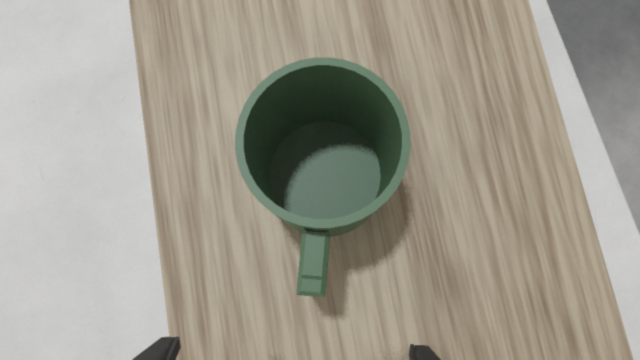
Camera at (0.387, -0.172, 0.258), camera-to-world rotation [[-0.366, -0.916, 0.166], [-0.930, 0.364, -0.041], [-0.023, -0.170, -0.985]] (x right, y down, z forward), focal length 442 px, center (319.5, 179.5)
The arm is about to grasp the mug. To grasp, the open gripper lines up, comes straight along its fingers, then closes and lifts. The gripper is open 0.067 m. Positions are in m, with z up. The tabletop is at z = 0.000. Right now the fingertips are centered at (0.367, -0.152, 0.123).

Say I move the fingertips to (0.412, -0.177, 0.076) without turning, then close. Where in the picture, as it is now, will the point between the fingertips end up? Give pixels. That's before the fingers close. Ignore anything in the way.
(320, 193)

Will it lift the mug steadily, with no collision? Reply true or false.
false
